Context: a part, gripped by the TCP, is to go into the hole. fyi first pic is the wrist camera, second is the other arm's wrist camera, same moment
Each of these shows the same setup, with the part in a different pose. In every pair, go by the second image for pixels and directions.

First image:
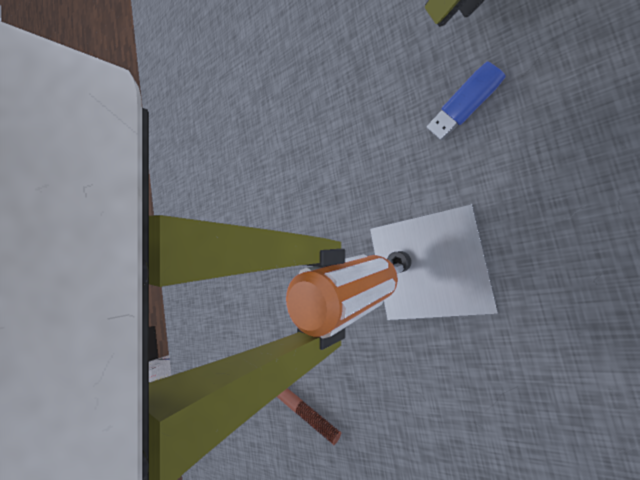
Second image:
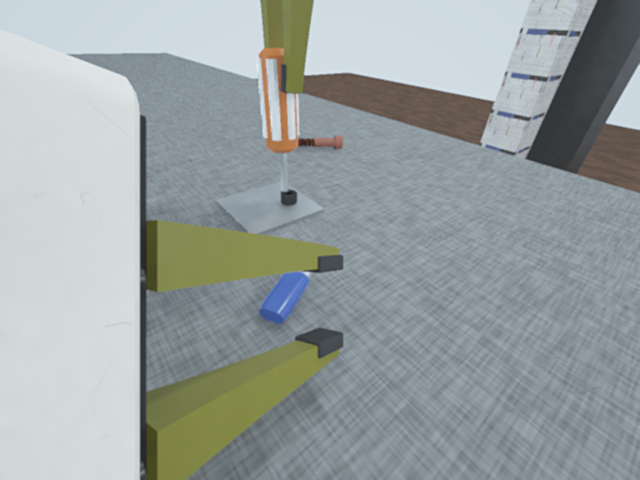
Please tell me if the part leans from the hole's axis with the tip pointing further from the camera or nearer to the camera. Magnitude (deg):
Nearer, 2.5°
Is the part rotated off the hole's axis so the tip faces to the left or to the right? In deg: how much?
Right, 1.9°
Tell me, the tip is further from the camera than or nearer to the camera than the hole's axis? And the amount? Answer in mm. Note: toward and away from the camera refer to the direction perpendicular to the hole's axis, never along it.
Further, 2 mm
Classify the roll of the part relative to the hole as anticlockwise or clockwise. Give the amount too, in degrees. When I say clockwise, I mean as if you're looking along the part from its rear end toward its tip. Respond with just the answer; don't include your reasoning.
Anticlockwise, 1.8°
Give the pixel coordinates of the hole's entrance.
(288, 192)

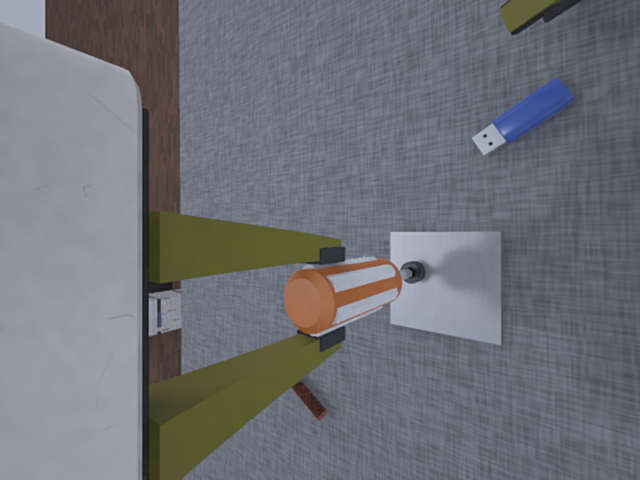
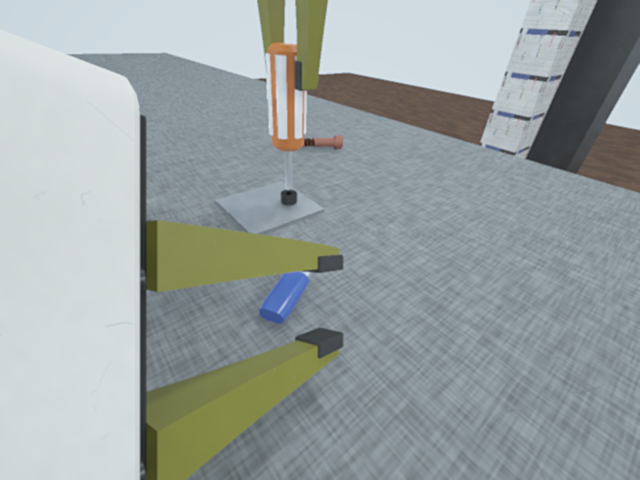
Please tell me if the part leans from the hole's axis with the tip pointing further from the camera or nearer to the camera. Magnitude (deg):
0.0°
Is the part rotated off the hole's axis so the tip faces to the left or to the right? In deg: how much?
0.0°
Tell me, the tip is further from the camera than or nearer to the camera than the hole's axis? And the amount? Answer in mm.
0 mm
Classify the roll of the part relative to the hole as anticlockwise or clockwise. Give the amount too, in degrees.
0.0°
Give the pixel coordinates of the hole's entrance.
(288, 192)

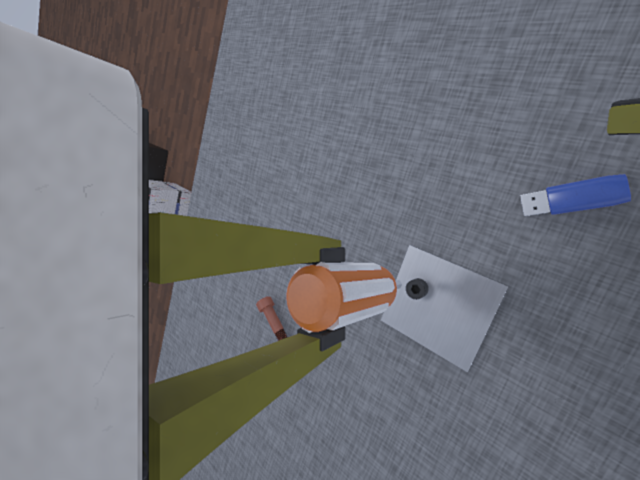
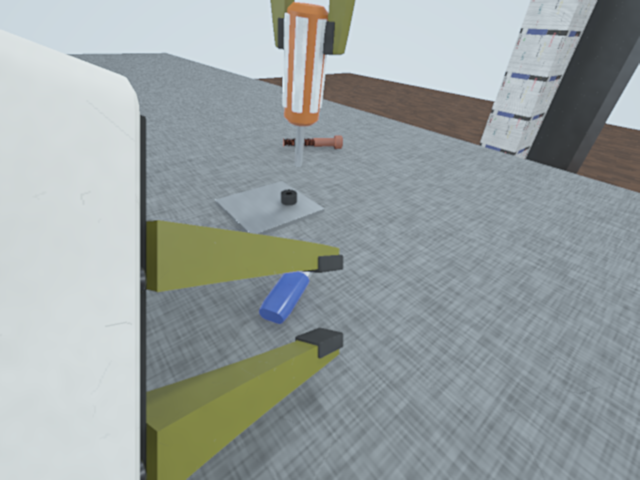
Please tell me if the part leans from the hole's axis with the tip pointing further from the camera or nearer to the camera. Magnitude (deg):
Further, 5.8°
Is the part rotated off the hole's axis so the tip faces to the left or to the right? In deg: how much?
Left, 3.3°
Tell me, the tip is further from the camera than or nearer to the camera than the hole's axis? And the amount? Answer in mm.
Nearer, 2 mm
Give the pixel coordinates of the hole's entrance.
(288, 192)

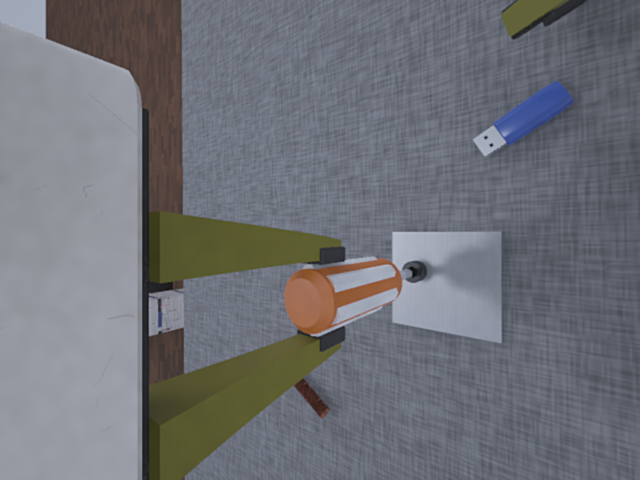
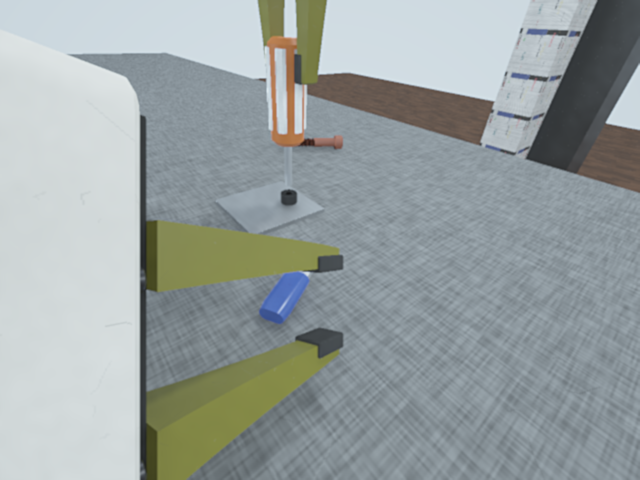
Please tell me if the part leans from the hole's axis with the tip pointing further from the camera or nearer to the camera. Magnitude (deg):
0.0°
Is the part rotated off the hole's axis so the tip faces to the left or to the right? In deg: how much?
0.0°
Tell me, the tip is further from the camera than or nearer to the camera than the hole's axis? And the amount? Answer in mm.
0 mm
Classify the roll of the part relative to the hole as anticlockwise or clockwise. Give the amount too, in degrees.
0.0°
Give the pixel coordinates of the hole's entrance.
(288, 192)

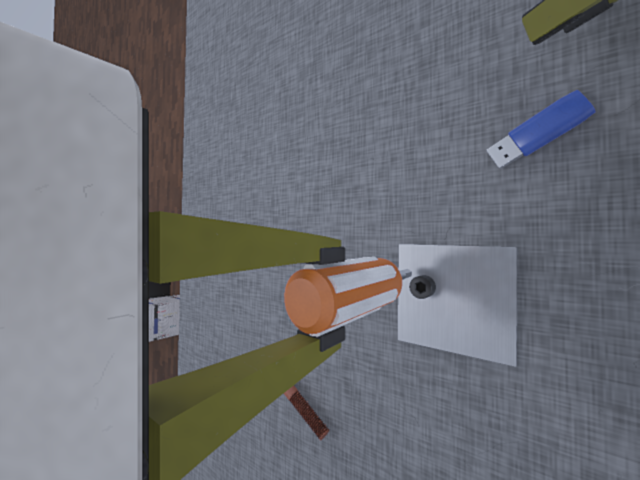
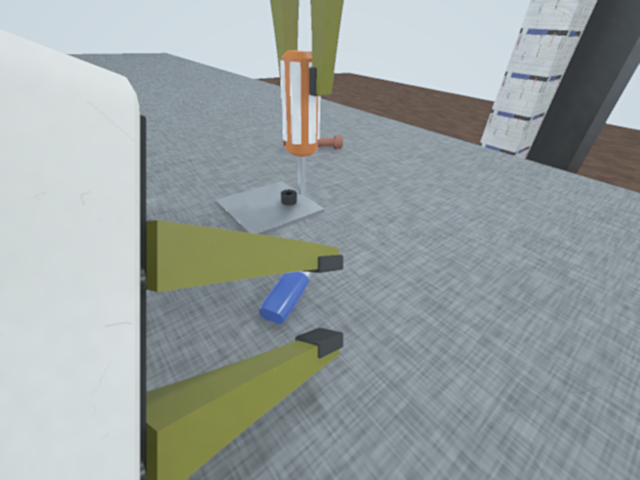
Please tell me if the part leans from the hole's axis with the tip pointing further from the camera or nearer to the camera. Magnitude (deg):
Nearer, 1.6°
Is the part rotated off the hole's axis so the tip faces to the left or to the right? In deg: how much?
Right, 1.0°
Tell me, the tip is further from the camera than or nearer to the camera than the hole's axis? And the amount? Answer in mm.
Nearer, 2 mm
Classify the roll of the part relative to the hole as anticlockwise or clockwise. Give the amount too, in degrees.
Clockwise, 1.8°
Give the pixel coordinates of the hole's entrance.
(288, 192)

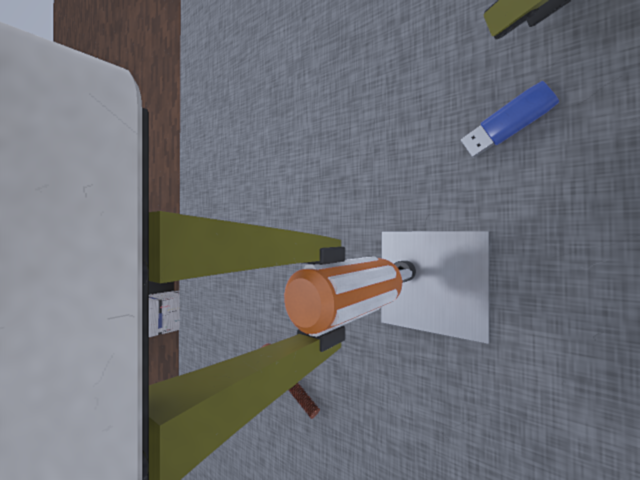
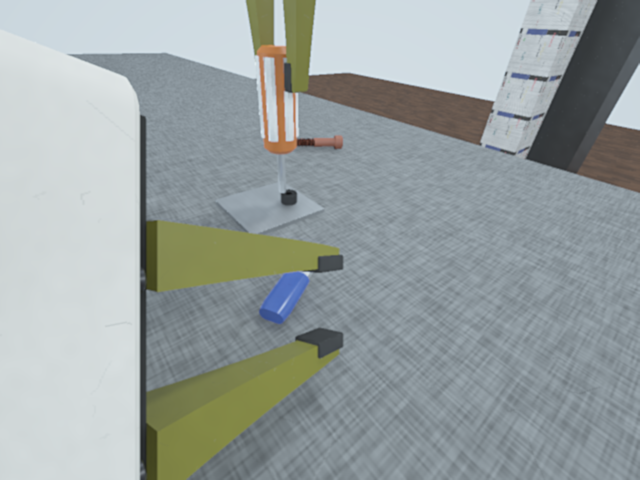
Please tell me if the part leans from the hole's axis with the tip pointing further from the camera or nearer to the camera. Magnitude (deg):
Nearer, 0.3°
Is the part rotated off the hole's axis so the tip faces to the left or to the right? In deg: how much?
Right, 0.8°
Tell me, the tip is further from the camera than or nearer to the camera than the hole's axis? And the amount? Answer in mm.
Nearer, 3 mm
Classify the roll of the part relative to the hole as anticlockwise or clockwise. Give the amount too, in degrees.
Clockwise, 3.3°
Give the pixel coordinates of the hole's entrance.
(288, 192)
